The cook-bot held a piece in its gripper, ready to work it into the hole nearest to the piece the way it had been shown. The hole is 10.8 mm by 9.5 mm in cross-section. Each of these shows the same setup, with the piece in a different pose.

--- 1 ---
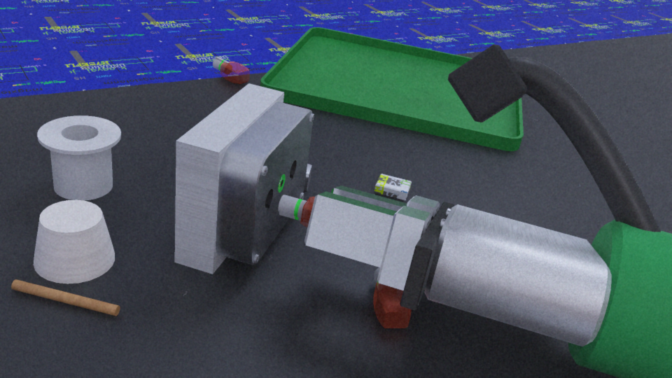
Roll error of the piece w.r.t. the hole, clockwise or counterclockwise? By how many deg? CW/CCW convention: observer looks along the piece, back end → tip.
clockwise, 5 degrees
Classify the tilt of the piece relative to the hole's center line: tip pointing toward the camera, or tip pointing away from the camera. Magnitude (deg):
toward, 1 degree
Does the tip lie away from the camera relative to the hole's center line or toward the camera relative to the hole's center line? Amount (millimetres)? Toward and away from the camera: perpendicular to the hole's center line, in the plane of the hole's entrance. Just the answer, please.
toward, 1.7 mm
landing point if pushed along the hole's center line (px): (267,199)
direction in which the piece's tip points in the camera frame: [-0.95, -0.26, 0.17]

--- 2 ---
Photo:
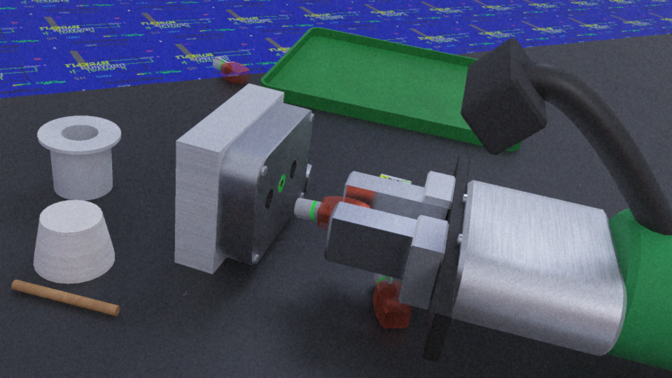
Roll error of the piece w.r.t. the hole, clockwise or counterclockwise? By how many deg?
counterclockwise, 9 degrees
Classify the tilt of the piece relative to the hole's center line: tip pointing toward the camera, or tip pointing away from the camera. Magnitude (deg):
away, 3 degrees
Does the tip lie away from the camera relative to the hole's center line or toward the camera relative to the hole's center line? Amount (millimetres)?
away, 0.1 mm
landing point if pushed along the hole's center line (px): (269,198)
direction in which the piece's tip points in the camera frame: [-0.96, -0.18, 0.23]

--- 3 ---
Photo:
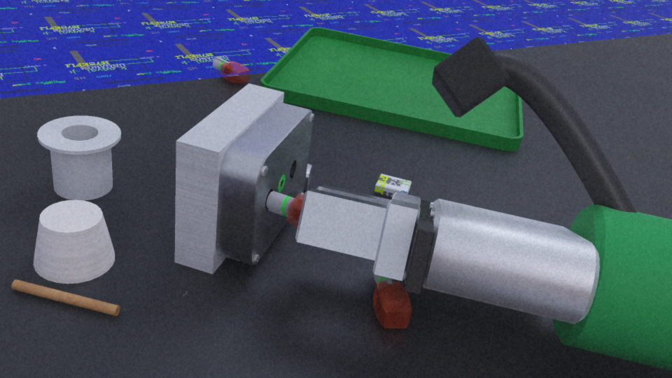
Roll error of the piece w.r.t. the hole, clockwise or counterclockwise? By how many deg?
clockwise, 2 degrees
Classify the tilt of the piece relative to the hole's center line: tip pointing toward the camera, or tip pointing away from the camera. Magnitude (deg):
away, 4 degrees
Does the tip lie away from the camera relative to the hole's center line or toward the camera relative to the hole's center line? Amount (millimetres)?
away, 0.3 mm
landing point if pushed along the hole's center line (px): (269,199)
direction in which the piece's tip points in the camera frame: [-0.92, -0.30, 0.27]

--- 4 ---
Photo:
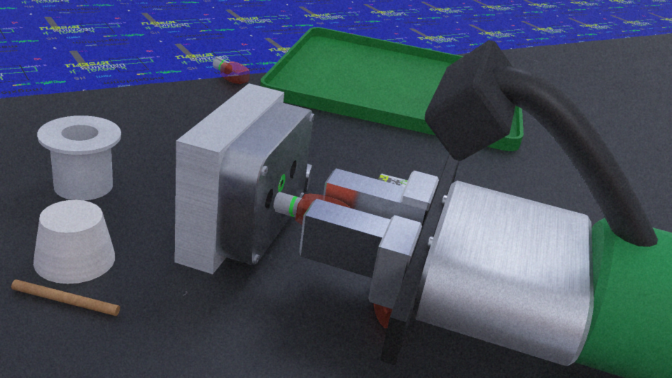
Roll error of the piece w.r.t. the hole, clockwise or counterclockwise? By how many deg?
0 degrees
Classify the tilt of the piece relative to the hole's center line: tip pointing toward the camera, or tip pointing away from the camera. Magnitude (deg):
0 degrees
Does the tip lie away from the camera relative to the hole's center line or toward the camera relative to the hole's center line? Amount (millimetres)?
toward, 0.1 mm
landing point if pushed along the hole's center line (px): (269,198)
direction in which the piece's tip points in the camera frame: [-0.95, -0.26, 0.19]
